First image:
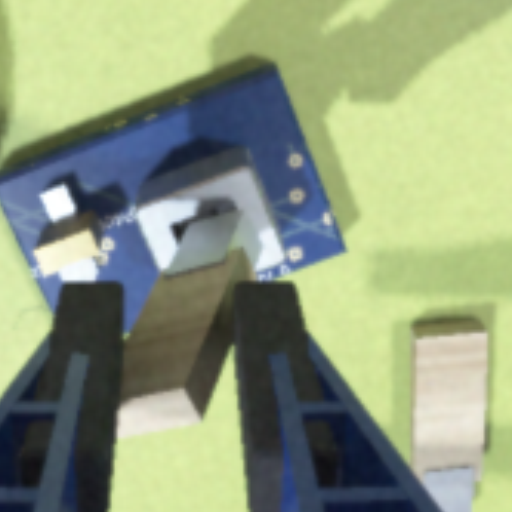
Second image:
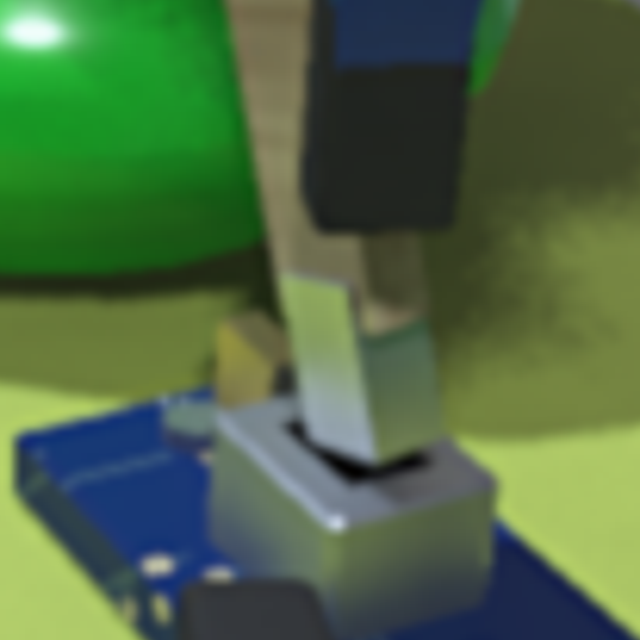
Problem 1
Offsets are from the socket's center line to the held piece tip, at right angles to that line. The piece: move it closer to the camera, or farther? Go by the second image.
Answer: Farther
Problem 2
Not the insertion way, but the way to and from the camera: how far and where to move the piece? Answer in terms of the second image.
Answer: 1.6 mm farther from the camera
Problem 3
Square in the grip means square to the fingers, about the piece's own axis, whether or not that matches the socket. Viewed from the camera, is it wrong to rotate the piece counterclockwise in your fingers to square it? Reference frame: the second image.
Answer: Yes
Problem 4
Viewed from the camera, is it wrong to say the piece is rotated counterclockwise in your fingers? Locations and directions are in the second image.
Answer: No
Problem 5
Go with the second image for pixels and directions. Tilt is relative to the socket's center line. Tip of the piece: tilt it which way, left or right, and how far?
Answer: 15° to the left
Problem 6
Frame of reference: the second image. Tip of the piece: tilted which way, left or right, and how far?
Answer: 15° to the right
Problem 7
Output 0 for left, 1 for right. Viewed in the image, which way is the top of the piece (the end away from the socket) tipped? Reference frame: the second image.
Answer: 0
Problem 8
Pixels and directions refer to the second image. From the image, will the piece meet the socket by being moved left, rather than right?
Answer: Yes
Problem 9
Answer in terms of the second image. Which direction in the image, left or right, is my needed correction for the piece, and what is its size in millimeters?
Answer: Left, 1.3 mm
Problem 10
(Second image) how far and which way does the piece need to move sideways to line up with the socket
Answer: 1.3 mm left
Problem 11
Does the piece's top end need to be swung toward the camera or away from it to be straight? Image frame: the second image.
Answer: The top end needs to be swung toward the camera.
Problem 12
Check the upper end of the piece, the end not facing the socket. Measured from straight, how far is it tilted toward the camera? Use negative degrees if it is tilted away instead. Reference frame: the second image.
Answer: -12°
